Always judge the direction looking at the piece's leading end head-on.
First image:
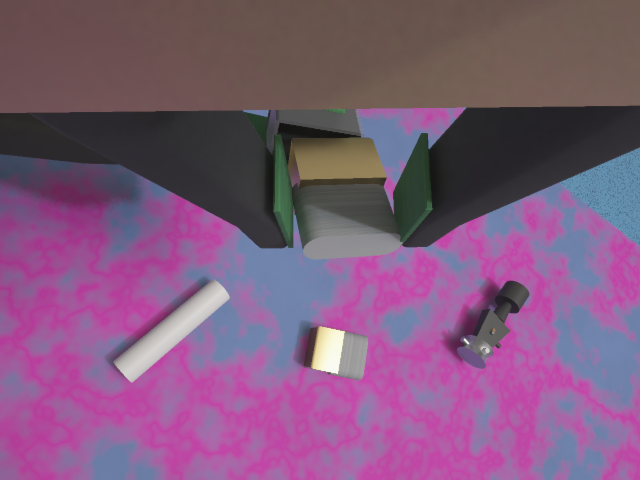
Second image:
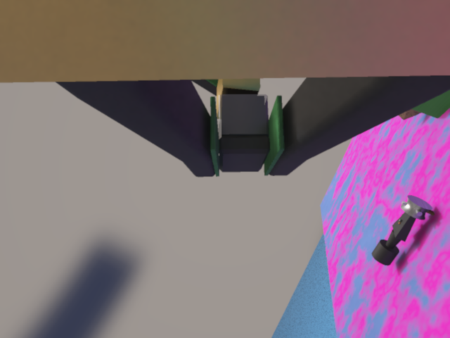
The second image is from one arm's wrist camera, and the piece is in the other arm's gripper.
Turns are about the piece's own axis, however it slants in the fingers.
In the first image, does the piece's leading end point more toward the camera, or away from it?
away
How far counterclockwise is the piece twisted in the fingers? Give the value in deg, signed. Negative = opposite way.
+10
